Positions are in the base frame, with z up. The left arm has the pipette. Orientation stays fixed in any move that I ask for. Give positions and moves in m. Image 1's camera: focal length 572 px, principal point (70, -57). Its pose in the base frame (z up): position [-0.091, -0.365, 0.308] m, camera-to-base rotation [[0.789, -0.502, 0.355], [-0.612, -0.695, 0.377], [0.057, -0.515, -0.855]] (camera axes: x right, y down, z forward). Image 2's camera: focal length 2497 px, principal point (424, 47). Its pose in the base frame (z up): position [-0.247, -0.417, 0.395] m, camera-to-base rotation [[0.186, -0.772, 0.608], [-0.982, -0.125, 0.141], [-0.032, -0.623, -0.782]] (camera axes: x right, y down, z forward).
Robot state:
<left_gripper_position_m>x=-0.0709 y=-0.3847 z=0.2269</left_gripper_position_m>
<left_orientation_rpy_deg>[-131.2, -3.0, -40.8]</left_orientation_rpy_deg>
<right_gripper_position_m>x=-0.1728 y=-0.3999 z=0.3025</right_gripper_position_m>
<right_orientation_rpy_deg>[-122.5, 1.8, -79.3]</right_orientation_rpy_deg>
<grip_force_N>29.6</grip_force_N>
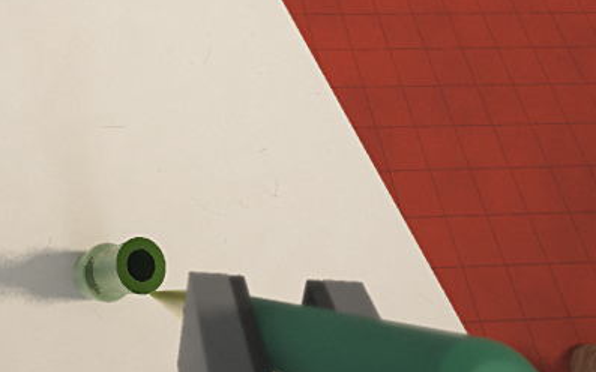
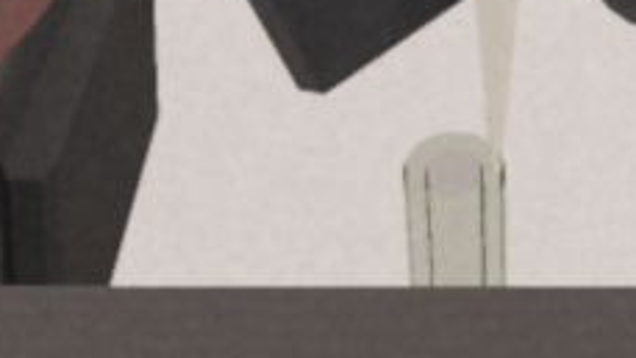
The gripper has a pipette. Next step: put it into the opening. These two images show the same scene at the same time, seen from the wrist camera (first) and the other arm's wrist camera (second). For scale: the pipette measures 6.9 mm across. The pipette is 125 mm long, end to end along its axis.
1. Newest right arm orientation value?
[-122.5, 1.8, -79.3]
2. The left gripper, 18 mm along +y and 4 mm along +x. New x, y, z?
x=-0.0669 y=-0.3667 z=0.2269
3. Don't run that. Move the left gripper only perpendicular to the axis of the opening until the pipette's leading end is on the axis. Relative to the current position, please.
x=0.0029 y=0.0060 z=0.0000
